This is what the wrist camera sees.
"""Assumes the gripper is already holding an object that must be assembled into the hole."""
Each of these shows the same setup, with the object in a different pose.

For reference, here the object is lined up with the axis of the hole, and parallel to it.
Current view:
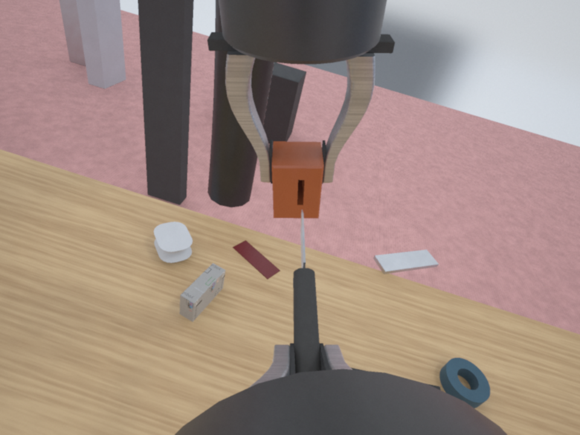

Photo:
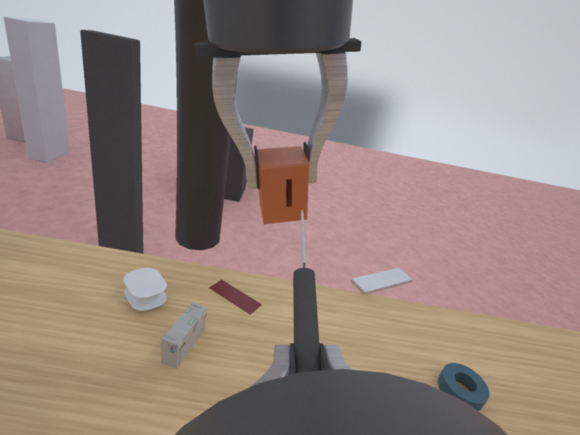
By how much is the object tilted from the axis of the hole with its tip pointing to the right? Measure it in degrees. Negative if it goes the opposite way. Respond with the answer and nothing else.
12

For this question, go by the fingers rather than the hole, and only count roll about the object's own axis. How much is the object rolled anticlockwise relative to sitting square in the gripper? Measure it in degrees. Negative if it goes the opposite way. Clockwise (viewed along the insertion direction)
0

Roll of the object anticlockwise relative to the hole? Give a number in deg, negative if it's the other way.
0

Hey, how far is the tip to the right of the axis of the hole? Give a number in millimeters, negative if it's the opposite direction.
3.0

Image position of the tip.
[301, 215]

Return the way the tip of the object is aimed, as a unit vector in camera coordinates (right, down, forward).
[0.00, -0.70, 0.72]

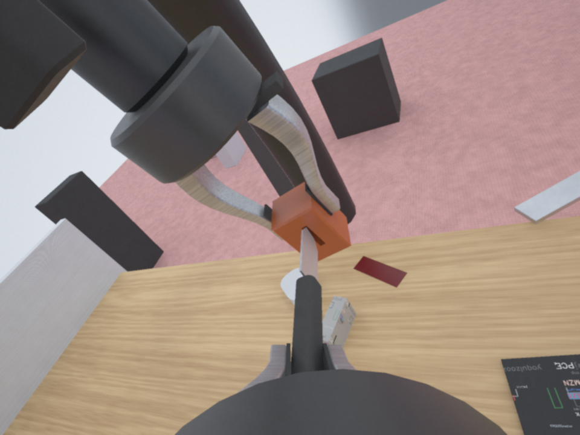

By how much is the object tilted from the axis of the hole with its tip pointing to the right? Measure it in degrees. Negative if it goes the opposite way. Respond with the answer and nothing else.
3

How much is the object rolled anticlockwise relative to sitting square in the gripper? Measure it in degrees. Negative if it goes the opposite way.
31

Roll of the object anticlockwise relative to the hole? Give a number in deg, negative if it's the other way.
-8

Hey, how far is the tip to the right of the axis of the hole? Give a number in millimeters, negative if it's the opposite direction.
-2.5

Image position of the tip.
[309, 233]

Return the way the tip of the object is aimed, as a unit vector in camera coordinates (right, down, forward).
[0.06, -0.56, 0.83]

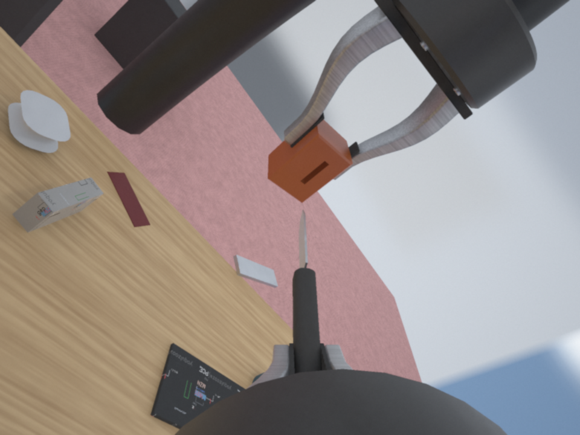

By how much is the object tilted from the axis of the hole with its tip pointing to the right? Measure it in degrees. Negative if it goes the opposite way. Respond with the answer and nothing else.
1

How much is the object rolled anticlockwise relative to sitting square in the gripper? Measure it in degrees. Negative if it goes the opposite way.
-7

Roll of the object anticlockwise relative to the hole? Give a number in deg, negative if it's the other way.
36

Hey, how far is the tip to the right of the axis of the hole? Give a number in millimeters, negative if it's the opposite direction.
-11.0

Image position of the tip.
[301, 215]

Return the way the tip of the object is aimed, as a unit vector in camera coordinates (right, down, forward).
[0.00, -0.70, 0.72]

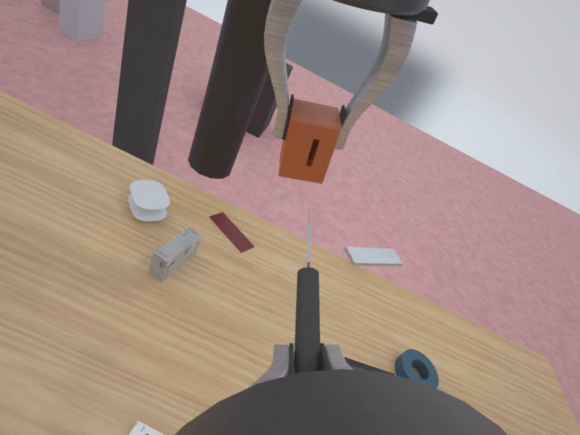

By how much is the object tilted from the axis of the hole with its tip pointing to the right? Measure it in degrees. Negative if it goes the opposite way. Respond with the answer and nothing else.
1

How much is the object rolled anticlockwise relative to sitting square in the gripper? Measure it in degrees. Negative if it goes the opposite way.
0

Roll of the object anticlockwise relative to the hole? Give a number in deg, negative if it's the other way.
11

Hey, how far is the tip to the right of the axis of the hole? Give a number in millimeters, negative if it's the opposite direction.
-4.0

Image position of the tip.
[308, 214]

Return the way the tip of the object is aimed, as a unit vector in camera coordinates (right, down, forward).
[0.04, -0.70, 0.71]

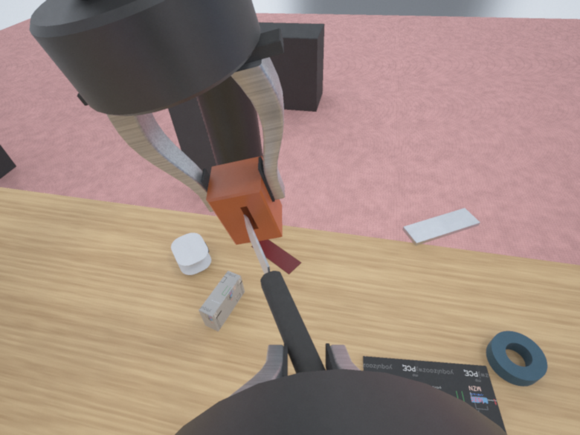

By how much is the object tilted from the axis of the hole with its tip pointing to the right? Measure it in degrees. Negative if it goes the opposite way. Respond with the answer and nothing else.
-20

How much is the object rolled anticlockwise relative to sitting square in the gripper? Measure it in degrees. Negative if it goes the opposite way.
3

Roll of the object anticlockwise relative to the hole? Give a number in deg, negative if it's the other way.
-13

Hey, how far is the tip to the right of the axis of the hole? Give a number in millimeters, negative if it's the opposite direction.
-2.6

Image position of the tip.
[245, 220]

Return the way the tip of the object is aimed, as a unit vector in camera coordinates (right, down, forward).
[-0.38, -0.66, 0.65]

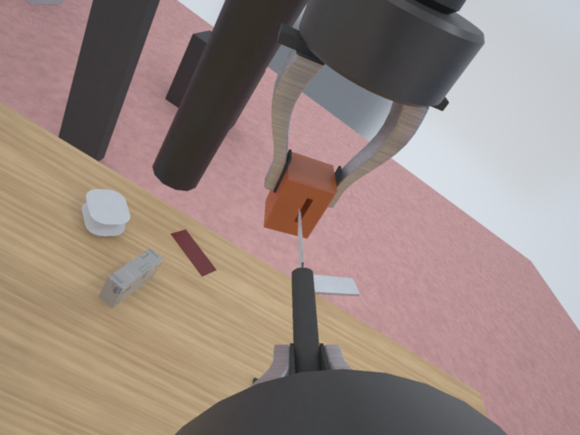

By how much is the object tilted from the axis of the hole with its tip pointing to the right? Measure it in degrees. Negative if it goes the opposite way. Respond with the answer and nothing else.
-1

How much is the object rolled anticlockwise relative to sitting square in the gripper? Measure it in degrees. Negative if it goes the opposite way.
0

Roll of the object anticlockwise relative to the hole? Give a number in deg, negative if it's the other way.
21

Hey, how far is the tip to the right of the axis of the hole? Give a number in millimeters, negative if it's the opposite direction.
-3.0

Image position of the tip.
[298, 215]

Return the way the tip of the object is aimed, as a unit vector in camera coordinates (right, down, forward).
[-0.02, -0.70, 0.71]

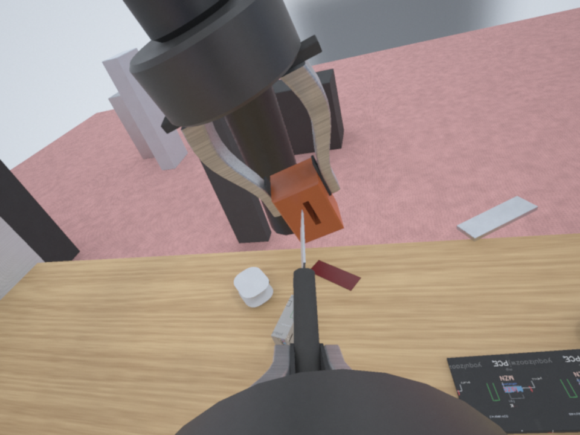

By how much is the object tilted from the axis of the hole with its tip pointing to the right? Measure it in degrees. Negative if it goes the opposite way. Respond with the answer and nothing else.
5

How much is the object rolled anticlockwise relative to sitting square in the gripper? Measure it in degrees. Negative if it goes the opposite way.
0

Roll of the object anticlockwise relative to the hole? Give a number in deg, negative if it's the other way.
-27

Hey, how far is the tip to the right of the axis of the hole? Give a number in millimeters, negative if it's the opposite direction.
-7.1

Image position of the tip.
[301, 215]

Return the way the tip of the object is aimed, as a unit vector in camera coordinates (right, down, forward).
[0.00, -0.70, 0.72]
